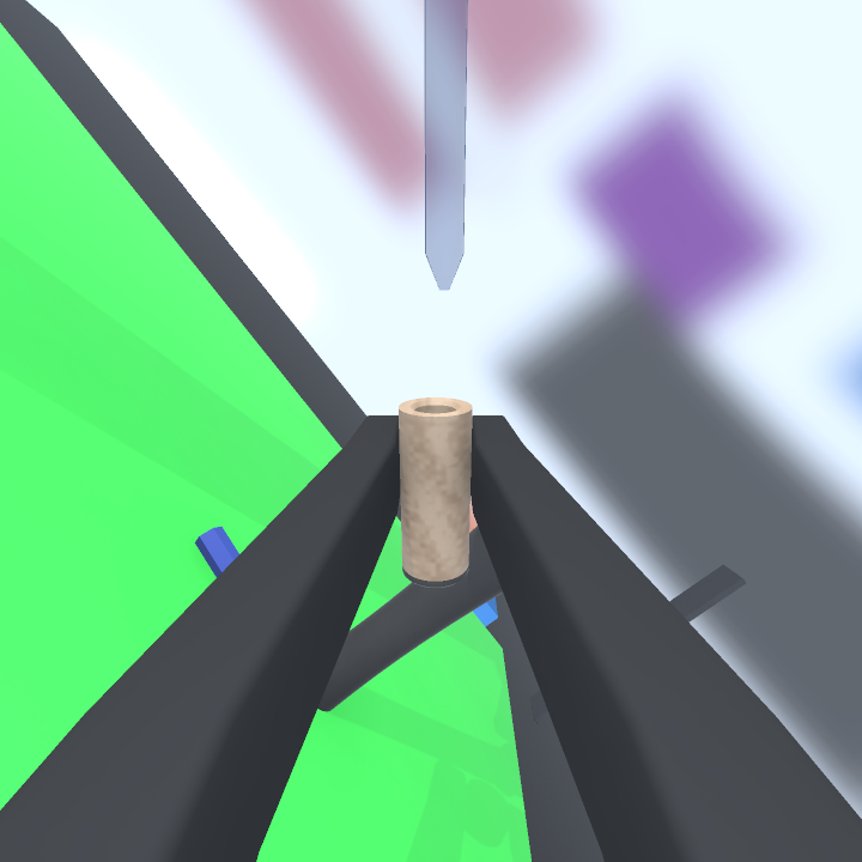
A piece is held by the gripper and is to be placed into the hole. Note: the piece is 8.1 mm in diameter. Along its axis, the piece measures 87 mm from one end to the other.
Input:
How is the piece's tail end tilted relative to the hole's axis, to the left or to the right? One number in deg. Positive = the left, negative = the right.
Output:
0
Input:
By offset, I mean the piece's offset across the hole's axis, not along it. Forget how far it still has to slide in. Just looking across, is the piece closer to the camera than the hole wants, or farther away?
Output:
farther away
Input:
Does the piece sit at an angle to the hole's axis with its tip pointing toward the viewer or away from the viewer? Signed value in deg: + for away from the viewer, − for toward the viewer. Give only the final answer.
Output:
-3
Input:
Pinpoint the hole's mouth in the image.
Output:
(435, 406)
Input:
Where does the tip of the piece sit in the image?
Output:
(444, 290)
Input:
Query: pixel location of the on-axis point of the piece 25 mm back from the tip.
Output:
(445, 160)
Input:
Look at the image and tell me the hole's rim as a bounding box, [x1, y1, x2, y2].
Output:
[414, 401, 456, 412]
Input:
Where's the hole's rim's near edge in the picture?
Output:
(435, 412)
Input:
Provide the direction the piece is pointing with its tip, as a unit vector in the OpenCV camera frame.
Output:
[0.00, 0.96, 0.27]
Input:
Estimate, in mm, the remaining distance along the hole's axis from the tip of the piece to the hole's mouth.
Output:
25.0 mm
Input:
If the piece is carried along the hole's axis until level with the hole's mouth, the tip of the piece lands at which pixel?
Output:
(443, 403)
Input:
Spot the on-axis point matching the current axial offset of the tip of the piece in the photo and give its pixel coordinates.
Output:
(435, 290)
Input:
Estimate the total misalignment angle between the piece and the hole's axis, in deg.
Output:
3
